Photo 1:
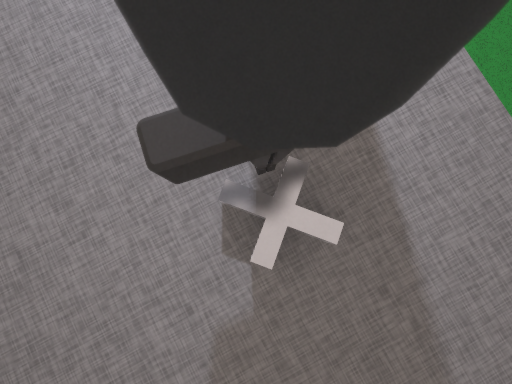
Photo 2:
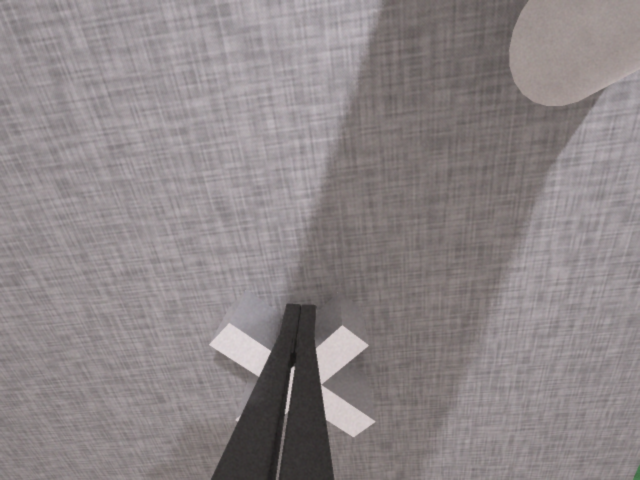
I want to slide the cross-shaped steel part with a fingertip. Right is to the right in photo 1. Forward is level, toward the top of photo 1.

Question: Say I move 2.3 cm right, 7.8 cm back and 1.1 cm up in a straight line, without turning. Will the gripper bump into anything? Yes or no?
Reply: Yes
